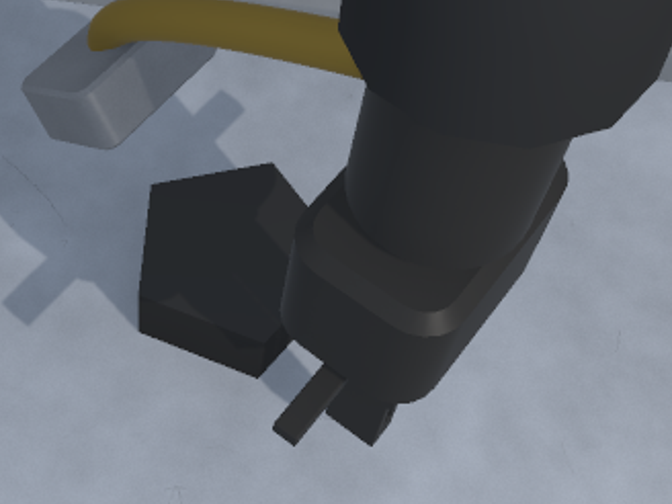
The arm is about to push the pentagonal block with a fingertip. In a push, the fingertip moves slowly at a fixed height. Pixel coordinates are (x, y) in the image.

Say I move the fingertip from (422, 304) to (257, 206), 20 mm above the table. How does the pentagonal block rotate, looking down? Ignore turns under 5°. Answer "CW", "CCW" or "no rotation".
CCW
